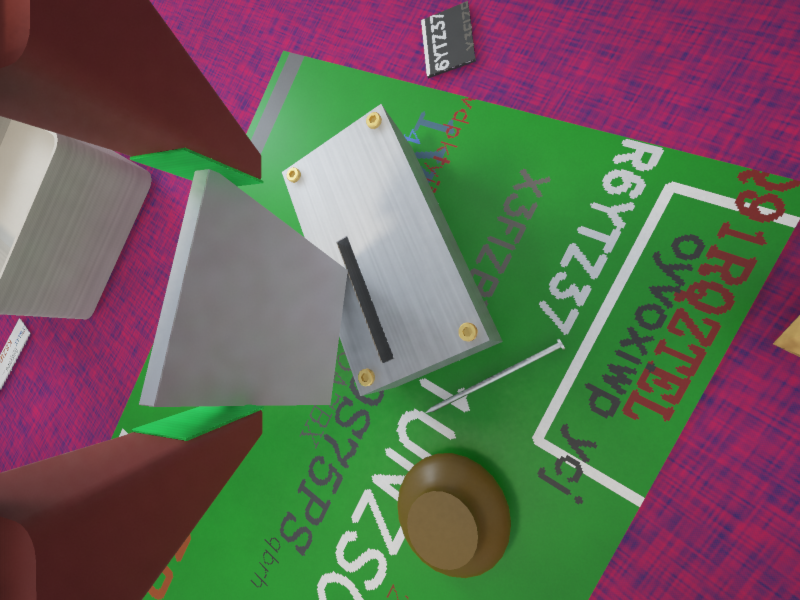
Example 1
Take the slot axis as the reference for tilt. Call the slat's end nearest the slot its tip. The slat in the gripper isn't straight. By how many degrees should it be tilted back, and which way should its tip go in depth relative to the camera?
3°, tip toward the camera
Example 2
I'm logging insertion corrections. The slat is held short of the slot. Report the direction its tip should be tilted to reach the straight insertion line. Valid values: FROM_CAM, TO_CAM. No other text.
TO_CAM
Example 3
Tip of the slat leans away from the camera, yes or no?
Yes
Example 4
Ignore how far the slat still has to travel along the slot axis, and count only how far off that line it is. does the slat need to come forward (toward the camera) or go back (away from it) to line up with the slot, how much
forward, 8 mm
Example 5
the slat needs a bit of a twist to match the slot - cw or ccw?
ccw
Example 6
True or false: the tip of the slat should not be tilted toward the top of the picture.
False
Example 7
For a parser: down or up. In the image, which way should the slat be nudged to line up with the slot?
up
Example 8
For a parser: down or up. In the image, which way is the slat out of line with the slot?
down
